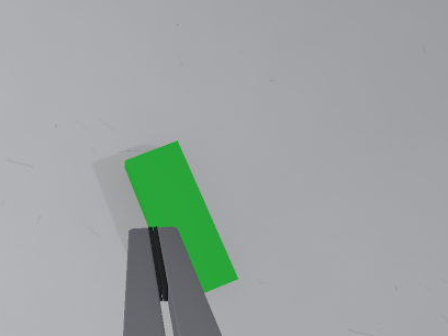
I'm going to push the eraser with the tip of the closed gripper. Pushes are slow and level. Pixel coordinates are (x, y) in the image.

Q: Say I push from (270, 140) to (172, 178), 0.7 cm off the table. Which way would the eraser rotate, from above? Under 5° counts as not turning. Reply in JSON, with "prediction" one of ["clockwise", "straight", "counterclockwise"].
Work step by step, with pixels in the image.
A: In the image, it goes mostly left.
The center of mass is at (177, 219).
The push's line passes above the center of mass.
Pushing left, above the center of mass, turns it counterclockwise.
Answer: {"prediction": "counterclockwise"}
